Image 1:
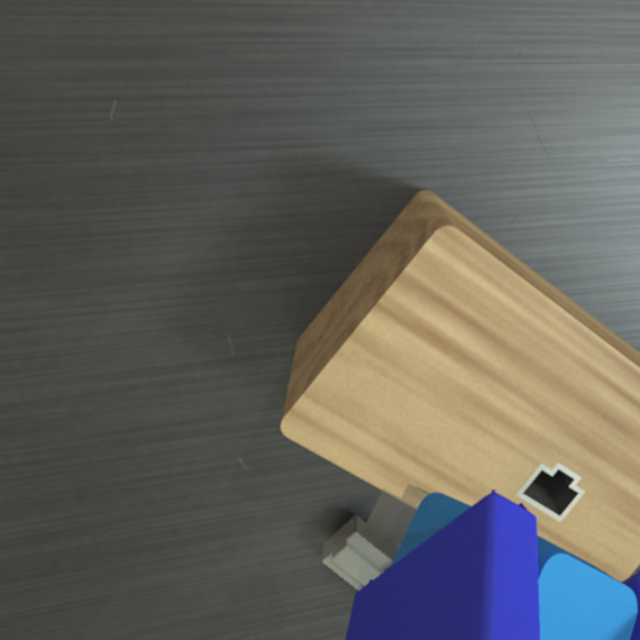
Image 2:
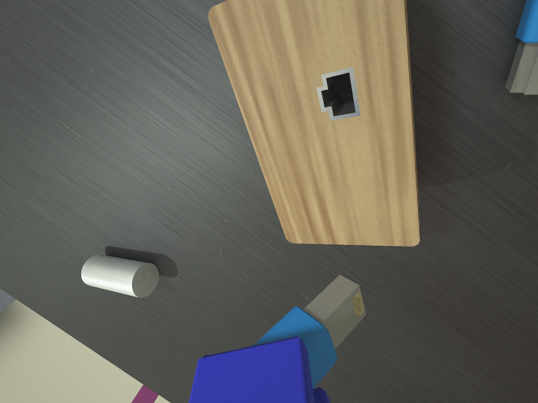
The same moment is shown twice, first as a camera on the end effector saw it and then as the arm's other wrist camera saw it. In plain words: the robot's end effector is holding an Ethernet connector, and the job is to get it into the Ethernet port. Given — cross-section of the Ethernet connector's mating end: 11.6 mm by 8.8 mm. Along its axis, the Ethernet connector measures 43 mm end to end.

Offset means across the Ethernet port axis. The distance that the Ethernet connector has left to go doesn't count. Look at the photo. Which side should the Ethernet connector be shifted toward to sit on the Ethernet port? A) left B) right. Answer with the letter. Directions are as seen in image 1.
B
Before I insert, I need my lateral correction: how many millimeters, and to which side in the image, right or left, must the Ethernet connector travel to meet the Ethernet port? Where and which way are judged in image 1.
26.9 mm, right
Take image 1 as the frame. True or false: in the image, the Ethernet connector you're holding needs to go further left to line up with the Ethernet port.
False
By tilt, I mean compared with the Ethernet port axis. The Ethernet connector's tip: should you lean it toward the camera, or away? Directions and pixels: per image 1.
toward
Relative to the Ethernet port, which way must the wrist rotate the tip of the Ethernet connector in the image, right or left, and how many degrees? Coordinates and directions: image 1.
Right, 24 degrees
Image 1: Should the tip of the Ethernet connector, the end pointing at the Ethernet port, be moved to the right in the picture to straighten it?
Yes
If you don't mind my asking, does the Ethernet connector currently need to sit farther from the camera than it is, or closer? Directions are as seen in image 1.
farther
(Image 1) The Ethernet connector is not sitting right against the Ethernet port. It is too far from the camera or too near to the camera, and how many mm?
Too near to the camera, by 36.1 mm.
